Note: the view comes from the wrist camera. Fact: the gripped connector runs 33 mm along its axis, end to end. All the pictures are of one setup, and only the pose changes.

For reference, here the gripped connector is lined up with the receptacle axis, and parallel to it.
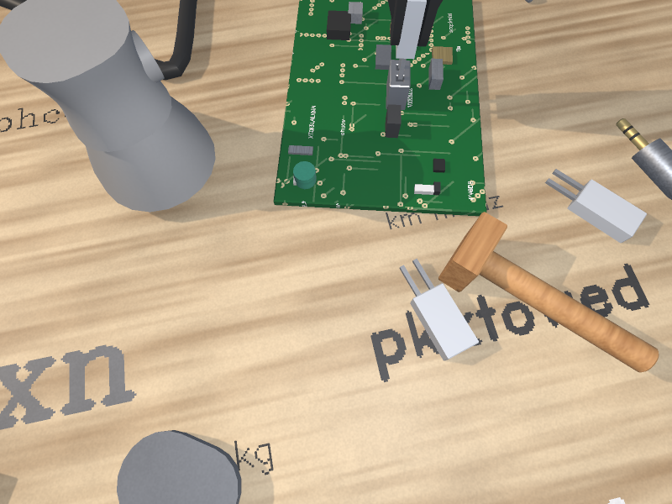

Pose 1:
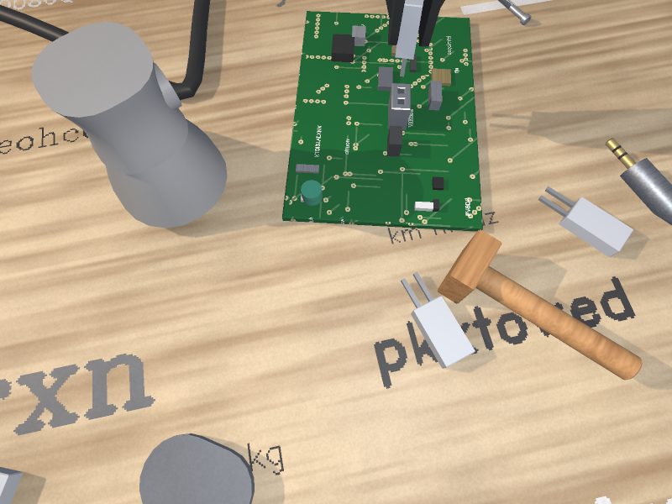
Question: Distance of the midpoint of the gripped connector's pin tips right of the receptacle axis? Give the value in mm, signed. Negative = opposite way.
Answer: -1.3
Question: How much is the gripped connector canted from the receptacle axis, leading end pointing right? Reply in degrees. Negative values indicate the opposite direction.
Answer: 1.8
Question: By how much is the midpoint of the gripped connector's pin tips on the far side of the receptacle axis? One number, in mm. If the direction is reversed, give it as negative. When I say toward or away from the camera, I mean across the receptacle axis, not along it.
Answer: 2.7
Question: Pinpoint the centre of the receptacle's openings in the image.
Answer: (401, 95)
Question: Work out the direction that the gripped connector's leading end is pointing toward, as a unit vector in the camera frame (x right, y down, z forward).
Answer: [0.05, 0.26, 0.96]

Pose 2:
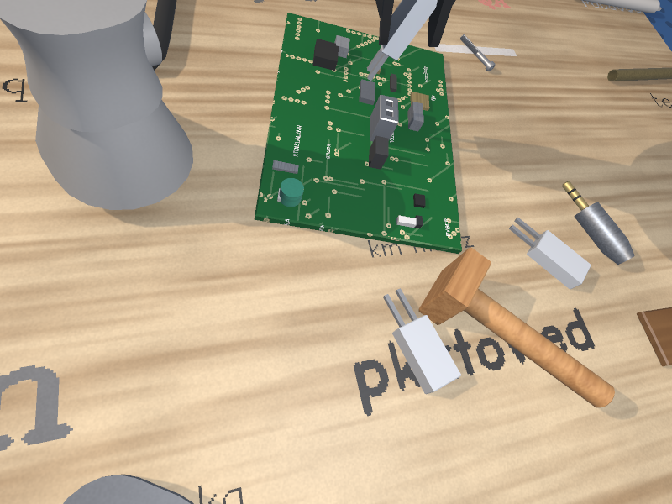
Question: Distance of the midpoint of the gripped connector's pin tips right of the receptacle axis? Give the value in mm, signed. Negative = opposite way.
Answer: -11.8
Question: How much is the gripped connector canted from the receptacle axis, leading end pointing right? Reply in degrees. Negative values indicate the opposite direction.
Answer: -12.7
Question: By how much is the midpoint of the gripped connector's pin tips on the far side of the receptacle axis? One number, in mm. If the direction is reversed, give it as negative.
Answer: 0.8
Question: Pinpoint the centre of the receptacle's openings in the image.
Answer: (389, 107)
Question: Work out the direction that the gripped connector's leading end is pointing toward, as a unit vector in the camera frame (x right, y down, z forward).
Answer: [-0.49, 0.47, 0.73]

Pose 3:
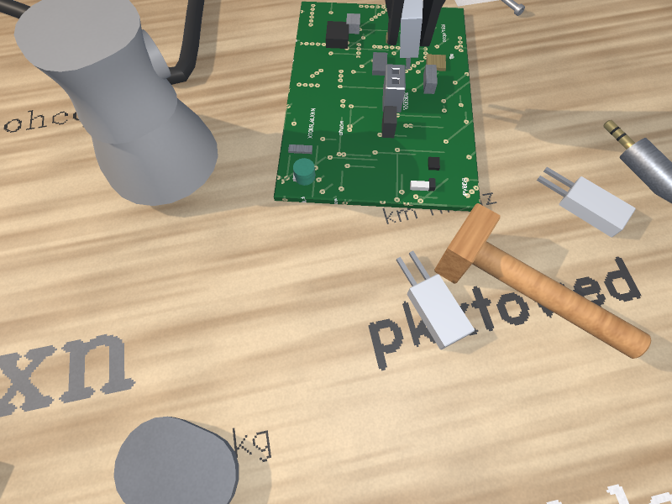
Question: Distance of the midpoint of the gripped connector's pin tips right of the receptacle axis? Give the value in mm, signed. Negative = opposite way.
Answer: 3.5
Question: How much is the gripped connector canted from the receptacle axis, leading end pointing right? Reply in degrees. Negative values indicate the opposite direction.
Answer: 4.0
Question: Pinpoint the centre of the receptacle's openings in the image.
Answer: (395, 75)
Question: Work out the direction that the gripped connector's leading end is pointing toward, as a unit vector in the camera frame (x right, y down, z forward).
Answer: [0.14, 0.07, 0.99]

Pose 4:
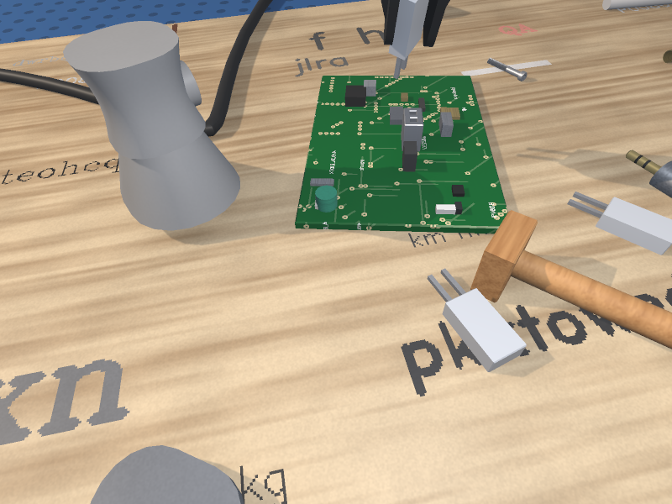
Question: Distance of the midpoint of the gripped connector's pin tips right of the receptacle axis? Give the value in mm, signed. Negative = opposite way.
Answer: -6.8
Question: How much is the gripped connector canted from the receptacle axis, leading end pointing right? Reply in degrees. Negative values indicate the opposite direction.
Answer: -4.8
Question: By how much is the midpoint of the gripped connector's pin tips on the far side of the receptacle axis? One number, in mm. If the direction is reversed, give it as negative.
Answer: -1.9
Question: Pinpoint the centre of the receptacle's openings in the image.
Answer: (413, 115)
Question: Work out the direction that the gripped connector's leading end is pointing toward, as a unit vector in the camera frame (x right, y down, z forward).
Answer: [0.01, 0.34, 0.94]

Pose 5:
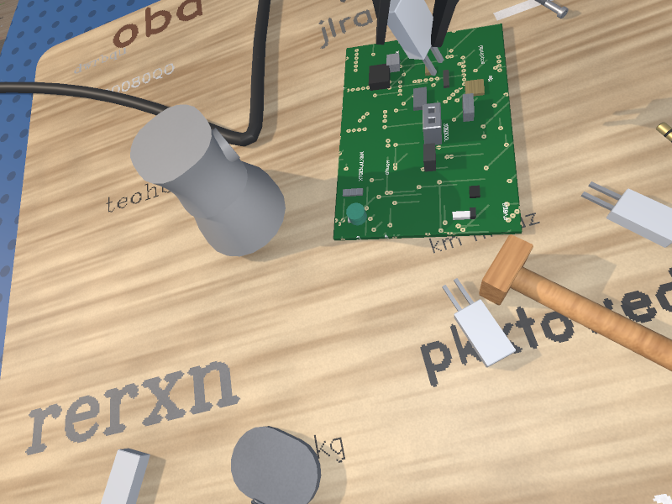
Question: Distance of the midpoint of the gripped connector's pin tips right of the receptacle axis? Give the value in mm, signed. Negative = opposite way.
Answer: 3.1
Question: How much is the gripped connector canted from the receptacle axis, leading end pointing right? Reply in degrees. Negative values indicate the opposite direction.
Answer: 20.0
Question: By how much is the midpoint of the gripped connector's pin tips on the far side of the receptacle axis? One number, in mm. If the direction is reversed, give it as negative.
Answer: -0.3
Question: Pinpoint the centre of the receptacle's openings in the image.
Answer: (431, 115)
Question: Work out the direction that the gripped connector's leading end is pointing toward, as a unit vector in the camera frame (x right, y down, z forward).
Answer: [0.57, 0.30, 0.77]

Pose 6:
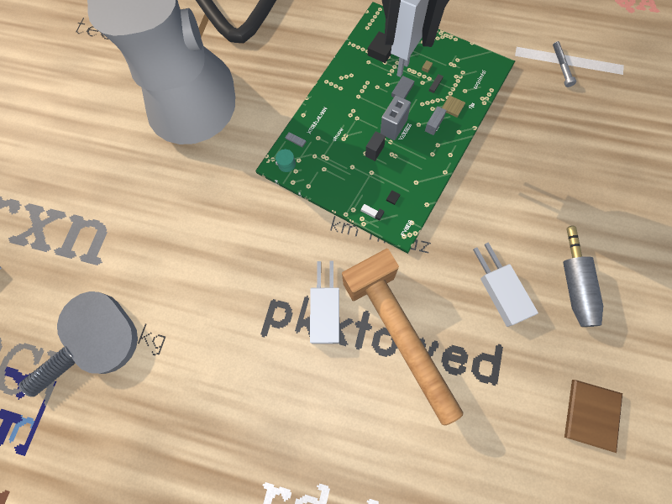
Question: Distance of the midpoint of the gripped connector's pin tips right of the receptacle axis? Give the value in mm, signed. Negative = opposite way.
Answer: 0.1
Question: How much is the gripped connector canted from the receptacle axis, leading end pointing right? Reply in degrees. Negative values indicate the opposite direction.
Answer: 0.0
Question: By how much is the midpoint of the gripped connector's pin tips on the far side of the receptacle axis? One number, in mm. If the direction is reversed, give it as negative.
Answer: 0.4
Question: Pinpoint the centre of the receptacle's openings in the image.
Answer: (396, 109)
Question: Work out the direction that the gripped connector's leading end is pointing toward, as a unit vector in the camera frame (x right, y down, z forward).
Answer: [0.04, 0.28, 0.96]

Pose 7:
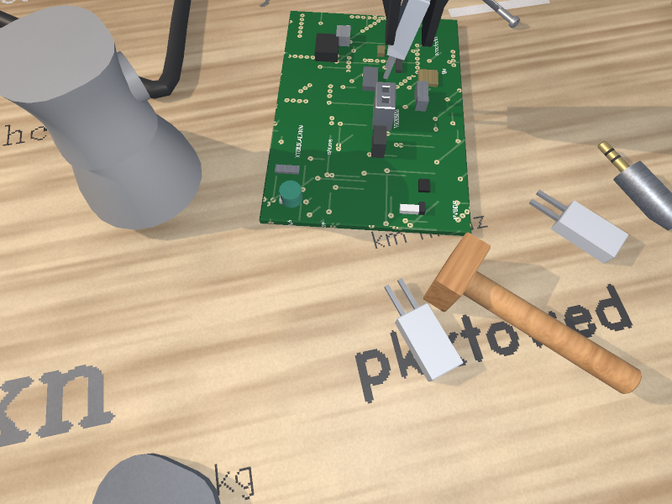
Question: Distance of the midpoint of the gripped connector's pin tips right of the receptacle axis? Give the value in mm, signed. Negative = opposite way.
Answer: -1.1
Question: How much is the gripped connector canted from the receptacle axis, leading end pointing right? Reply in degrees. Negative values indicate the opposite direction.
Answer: -11.3
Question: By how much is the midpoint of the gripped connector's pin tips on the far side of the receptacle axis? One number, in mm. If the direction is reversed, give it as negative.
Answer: 5.3
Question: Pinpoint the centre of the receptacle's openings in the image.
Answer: (385, 94)
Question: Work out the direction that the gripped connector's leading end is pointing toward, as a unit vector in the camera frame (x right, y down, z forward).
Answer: [-0.21, 0.35, 0.91]
